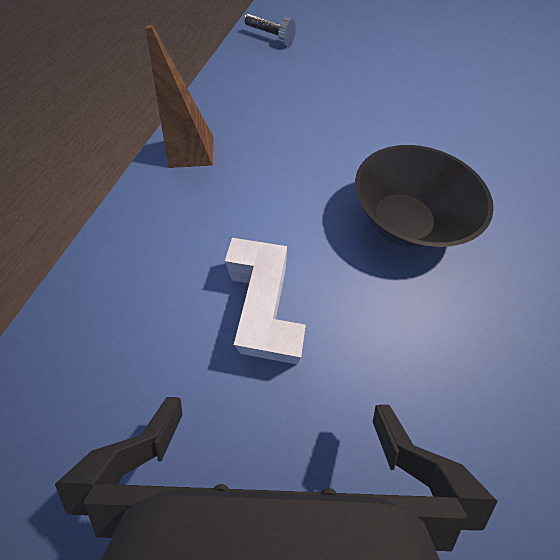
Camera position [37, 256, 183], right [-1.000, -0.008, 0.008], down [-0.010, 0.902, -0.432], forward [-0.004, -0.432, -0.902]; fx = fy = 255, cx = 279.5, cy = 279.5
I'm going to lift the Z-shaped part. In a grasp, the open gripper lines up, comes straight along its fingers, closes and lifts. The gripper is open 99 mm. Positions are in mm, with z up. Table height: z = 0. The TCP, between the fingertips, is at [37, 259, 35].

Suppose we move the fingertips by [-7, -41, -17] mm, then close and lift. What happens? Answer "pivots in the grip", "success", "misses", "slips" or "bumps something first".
success

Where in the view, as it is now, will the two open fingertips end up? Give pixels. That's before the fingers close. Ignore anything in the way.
[212, 334] and [365, 339]

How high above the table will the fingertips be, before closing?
18 mm

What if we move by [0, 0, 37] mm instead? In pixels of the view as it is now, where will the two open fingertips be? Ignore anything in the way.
[149, 406] and [406, 416]

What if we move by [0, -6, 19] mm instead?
[170, 391] and [385, 398]

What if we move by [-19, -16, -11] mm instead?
[226, 376] and [396, 382]
